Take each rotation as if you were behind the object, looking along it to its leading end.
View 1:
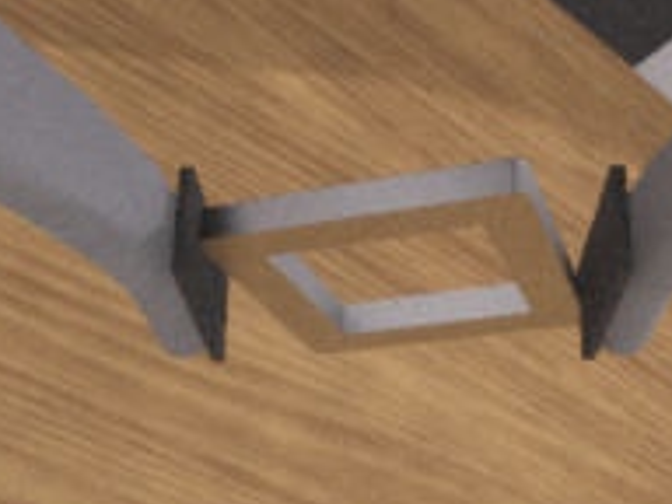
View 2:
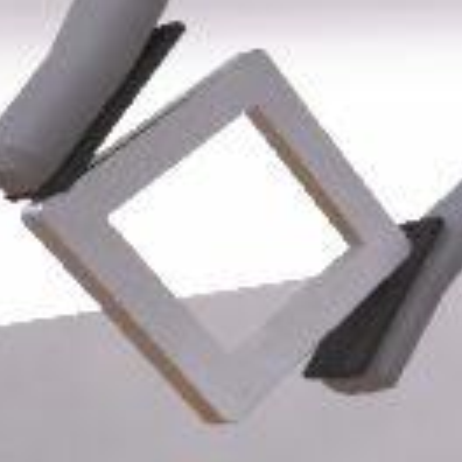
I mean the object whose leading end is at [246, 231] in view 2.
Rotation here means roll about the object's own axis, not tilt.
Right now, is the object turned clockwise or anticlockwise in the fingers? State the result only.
anticlockwise
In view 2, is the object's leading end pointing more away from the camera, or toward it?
toward
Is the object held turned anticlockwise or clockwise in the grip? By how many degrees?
anticlockwise, 17°
